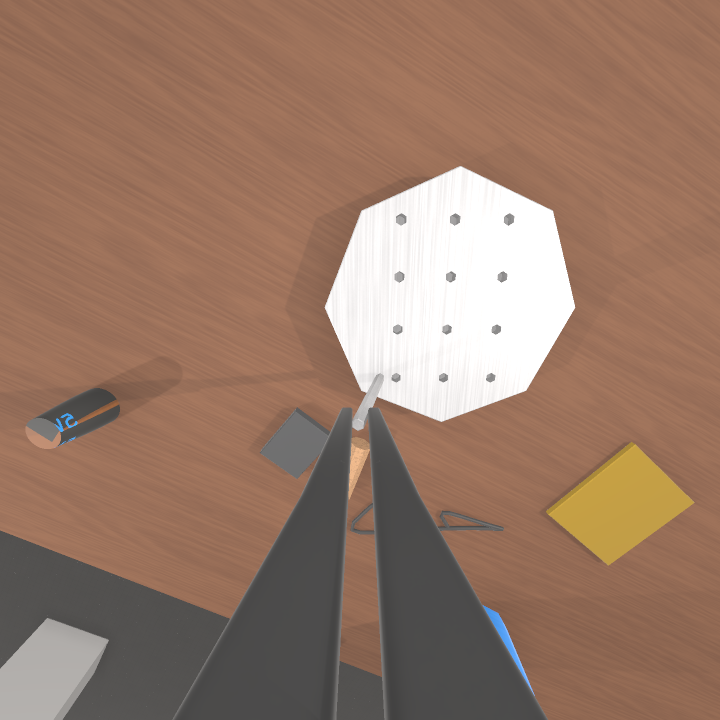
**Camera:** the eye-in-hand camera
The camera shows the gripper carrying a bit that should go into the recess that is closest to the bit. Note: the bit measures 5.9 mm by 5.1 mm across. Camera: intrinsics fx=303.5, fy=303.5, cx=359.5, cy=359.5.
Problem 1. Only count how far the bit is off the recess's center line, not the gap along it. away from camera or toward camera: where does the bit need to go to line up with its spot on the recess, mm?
away from camera, 4 mm
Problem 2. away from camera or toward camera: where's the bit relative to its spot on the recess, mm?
toward camera, 4 mm
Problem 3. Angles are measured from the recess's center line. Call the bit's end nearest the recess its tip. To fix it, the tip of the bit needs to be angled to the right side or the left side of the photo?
It needs to be angled to the left side.
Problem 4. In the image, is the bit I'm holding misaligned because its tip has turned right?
Yes
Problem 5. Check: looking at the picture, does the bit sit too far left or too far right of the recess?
Too far left
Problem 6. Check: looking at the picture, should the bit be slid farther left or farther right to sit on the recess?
Farther right
